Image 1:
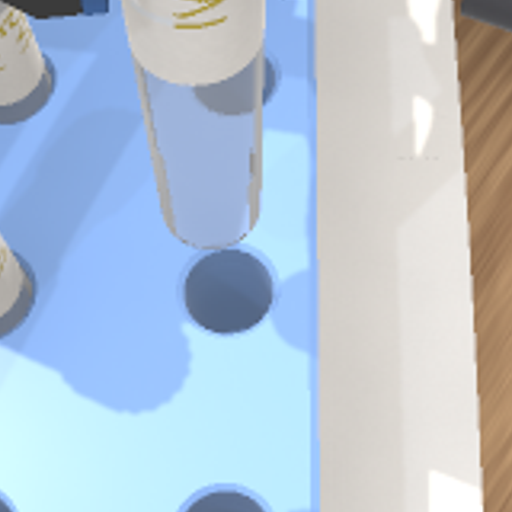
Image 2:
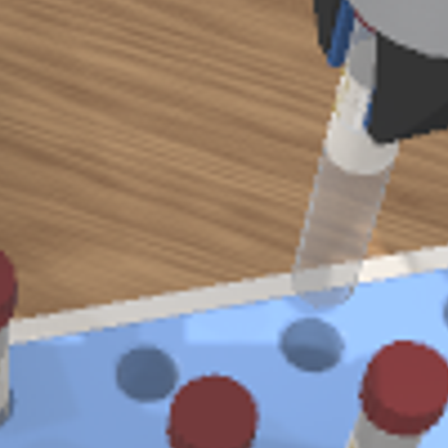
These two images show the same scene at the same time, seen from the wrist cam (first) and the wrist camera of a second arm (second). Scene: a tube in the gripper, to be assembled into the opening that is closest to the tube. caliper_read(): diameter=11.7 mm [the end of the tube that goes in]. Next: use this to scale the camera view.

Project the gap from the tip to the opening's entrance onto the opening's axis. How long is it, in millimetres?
22.1 mm
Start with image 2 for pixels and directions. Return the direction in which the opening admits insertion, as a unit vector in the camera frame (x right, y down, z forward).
[0.00, 0.46, 0.89]
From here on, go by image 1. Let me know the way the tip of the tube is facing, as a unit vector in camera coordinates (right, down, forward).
[-0.05, 0.25, 0.97]
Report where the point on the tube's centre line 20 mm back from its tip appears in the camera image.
(204, 127)
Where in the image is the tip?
(211, 206)
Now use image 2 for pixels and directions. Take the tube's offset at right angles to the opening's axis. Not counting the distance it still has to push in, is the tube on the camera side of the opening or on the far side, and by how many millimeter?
On the camera side, 1.3 mm.
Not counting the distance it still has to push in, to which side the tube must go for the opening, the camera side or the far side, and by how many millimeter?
To the far side, 1.3 mm.
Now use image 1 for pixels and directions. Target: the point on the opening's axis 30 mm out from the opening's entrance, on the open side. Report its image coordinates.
(207, 192)
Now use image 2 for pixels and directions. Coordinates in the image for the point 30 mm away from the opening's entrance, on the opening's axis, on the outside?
(339, 256)
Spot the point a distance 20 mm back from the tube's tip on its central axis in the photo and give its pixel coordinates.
(341, 216)
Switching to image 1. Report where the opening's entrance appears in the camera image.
(227, 288)
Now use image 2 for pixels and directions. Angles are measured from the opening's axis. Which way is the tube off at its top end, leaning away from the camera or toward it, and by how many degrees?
Away from the camera, 3°
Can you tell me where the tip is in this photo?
(322, 284)
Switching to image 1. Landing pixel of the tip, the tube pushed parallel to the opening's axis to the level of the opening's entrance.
(225, 275)
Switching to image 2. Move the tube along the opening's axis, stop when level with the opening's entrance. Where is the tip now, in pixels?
(304, 345)
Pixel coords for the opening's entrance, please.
(313, 342)
